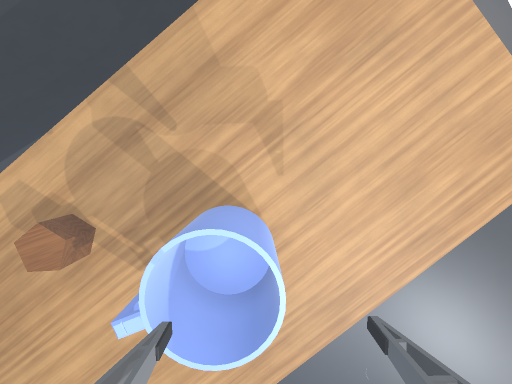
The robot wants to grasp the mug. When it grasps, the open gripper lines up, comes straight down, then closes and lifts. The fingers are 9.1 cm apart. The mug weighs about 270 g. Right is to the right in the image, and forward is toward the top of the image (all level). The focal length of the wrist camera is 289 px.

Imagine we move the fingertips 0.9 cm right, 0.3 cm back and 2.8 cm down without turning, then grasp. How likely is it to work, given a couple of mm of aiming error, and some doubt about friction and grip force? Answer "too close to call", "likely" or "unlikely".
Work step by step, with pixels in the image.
Open fingertips: (203, 305) and (364, 301)
Their height above the table: 10.9 cm
Way in: clear.
Between the pads: nothing. They close 0.8 cm short of it.
Answer: unlikely
